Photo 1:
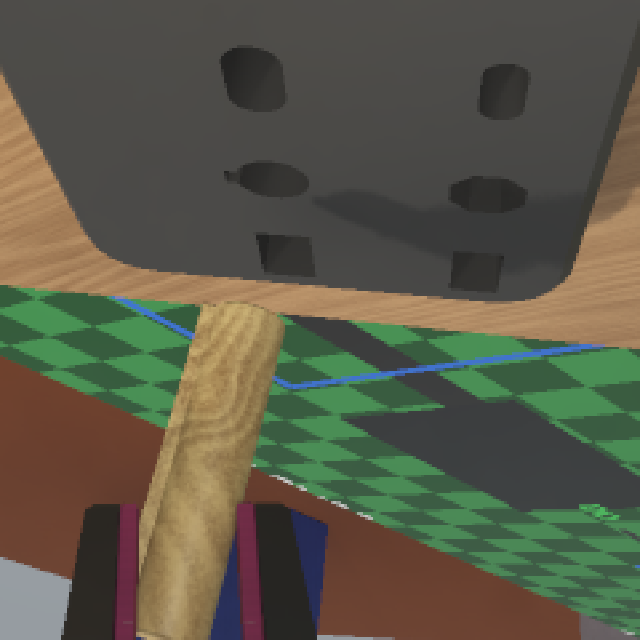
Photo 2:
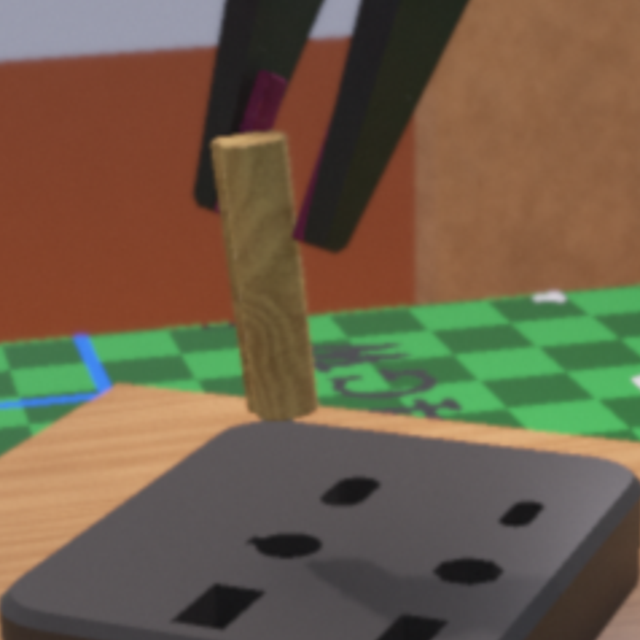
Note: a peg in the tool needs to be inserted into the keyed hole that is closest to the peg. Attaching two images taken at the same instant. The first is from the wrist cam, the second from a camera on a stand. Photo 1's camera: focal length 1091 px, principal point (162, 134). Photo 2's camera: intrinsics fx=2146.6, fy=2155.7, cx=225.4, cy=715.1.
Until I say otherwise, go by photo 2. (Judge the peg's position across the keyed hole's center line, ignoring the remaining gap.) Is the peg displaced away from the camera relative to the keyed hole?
Yes
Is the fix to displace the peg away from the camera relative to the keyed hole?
No
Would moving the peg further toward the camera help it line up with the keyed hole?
Yes
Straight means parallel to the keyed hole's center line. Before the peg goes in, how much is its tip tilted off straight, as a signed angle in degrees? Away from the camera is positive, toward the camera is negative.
-3°
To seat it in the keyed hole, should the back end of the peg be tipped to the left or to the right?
right
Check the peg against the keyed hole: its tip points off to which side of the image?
Right
